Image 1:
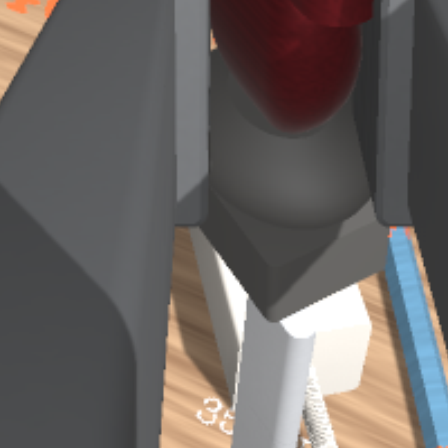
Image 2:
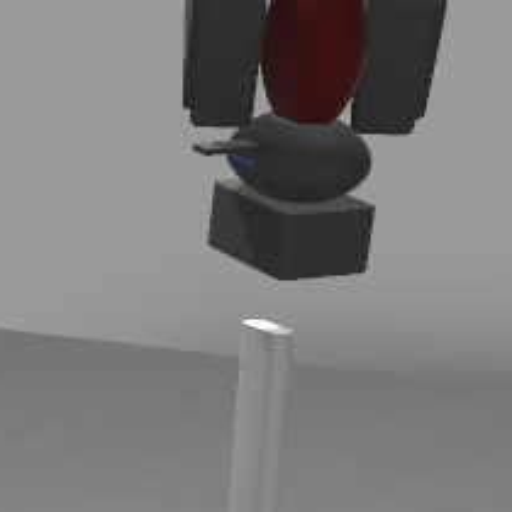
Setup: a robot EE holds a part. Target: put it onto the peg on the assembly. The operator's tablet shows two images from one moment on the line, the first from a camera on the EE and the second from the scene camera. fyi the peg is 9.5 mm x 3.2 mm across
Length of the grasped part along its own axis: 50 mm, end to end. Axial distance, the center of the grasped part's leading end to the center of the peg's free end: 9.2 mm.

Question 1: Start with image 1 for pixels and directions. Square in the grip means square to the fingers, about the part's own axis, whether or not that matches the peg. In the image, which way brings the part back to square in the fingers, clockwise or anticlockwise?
clockwise
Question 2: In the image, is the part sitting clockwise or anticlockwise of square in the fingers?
anticlockwise
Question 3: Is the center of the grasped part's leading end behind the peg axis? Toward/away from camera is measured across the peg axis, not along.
Yes
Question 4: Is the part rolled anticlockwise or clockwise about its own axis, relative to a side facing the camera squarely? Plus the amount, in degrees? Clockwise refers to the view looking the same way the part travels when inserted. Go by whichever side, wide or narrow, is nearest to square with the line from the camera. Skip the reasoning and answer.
Anticlockwise, 33 degrees
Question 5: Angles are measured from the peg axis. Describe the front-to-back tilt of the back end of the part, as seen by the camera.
Leaning away from the camera
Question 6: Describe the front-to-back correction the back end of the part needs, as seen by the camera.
Leaning toward the camera
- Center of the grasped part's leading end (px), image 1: [274, 224]
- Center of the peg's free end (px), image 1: [283, 298]
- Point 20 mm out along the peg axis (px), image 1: [300, 176]
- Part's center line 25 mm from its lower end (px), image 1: [281, 33]
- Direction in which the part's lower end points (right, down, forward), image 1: [0.00, 0.72, 0.69]
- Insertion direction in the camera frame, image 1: [-0.05, 0.67, 0.74]
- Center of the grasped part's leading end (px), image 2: [284, 258]
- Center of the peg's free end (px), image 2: [267, 326]
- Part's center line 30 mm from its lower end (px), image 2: [316, 15]
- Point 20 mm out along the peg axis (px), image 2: [280, 170]
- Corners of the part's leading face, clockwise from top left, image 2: [204, 244], [289, 237], [368, 273], [279, 282]
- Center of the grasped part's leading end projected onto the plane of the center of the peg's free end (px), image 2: [279, 330]
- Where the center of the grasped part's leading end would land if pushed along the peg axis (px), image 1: [268, 278]
